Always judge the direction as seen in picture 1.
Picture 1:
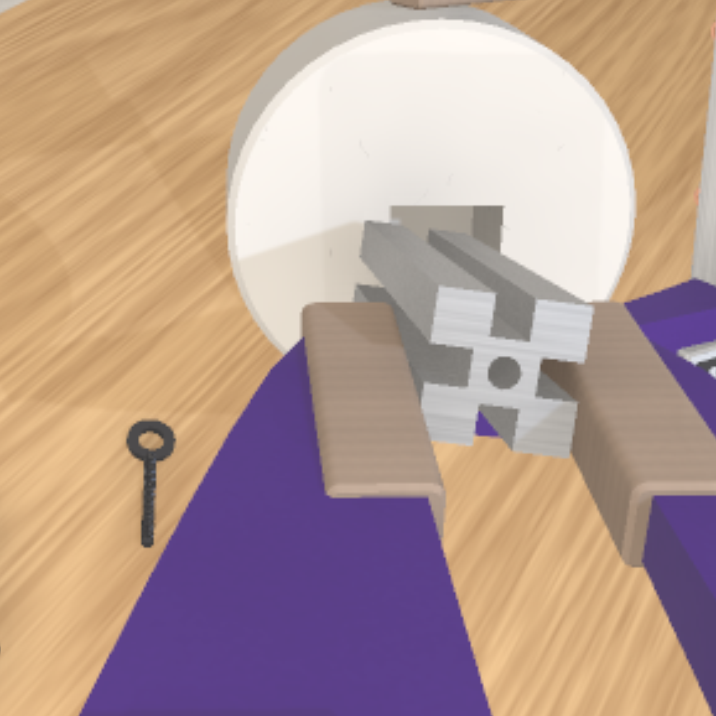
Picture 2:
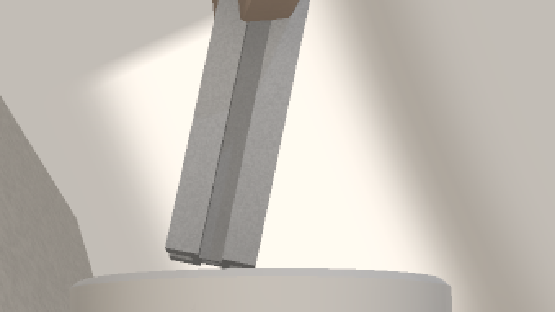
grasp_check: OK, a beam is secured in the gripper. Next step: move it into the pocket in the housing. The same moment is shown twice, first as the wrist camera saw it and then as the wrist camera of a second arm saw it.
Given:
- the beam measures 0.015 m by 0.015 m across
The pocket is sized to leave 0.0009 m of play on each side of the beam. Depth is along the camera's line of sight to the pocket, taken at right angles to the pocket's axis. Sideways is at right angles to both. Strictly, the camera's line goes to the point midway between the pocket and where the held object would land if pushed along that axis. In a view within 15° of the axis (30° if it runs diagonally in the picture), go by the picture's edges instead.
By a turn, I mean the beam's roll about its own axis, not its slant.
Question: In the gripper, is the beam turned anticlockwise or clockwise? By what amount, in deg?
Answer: clockwise, 8°

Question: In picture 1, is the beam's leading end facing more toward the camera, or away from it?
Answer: away
